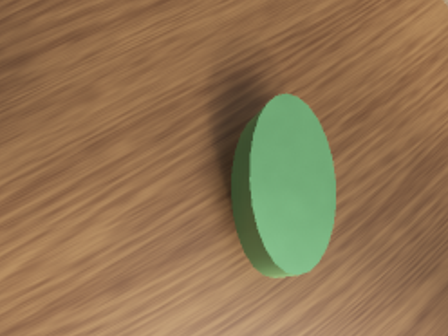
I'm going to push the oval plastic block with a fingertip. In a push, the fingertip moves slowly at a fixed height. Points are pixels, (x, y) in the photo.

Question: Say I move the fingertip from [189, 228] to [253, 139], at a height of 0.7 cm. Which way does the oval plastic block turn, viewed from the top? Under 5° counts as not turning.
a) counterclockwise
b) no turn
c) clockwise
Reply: c

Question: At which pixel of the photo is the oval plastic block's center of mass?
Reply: [282, 187]

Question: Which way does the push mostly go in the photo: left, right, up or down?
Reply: up
